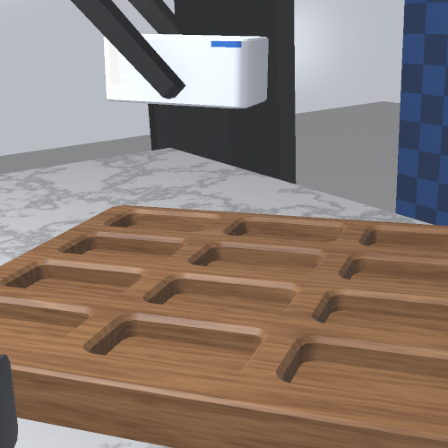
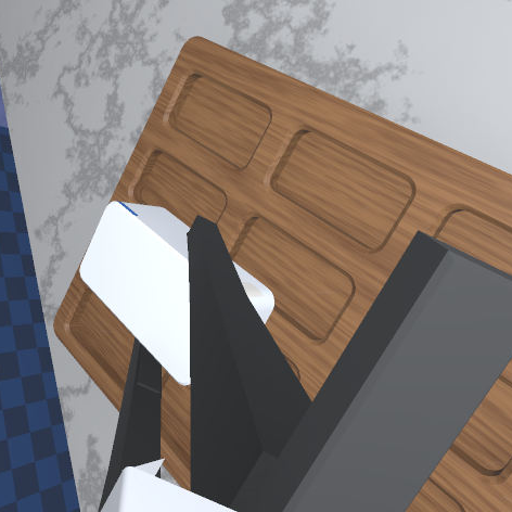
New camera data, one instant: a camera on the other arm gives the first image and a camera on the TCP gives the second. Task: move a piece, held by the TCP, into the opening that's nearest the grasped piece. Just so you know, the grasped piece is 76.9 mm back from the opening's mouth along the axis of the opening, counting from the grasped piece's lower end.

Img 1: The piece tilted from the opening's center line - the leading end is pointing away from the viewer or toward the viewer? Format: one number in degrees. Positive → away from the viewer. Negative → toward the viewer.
-0.2
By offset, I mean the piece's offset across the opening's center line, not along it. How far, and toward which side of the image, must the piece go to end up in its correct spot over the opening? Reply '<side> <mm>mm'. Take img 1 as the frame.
right 9mm
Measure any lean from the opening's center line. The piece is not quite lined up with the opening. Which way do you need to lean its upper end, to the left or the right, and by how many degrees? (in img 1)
To the left, 3.0°
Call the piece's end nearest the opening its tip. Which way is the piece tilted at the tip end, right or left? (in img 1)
Left
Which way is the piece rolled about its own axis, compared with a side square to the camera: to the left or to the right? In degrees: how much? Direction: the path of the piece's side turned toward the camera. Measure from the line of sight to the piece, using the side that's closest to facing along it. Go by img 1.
23.5° left
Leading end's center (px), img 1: (187, 100)
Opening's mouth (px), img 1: (222, 292)
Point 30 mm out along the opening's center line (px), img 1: (218, 221)
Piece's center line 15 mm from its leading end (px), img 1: (186, 58)
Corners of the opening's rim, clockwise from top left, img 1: (143, 299), (175, 273), (299, 285), (277, 315)
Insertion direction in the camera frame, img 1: [0.04, 0.94, 0.35]
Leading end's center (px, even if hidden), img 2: (193, 284)
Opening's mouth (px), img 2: (281, 275)
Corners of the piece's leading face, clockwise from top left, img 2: (159, 205), (277, 297), (234, 376), (127, 273)
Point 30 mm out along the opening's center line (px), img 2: (245, 276)
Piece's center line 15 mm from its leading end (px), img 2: (161, 284)
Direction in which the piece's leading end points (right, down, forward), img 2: [0.67, 0.11, 0.73]
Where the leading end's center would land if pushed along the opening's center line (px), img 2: (300, 279)
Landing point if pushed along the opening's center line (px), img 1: (199, 294)
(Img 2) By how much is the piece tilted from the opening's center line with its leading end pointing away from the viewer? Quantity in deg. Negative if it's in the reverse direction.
-3.0
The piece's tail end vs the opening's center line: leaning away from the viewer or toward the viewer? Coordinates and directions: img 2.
Away
